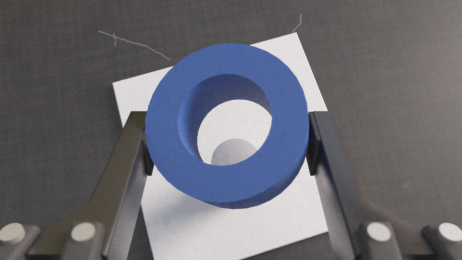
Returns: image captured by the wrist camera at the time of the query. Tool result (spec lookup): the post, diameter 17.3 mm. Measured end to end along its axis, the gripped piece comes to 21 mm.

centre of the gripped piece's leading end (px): [236, 137]
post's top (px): [235, 162]
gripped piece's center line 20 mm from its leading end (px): [224, 119]
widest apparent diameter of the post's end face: 50 px
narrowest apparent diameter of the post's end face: 48 px
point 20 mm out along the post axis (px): [236, 148]
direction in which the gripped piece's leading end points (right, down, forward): [0.19, 0.28, 0.94]
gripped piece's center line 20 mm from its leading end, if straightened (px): [237, 119]
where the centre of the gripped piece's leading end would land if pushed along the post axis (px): [236, 142]
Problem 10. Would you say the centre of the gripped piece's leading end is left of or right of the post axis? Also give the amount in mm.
right, 0.2 mm
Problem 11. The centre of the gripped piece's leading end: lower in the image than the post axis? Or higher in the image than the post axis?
higher
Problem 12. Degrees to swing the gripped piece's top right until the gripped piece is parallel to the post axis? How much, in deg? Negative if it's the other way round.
11
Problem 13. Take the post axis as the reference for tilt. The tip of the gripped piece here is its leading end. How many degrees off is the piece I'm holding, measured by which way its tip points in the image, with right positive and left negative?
11°
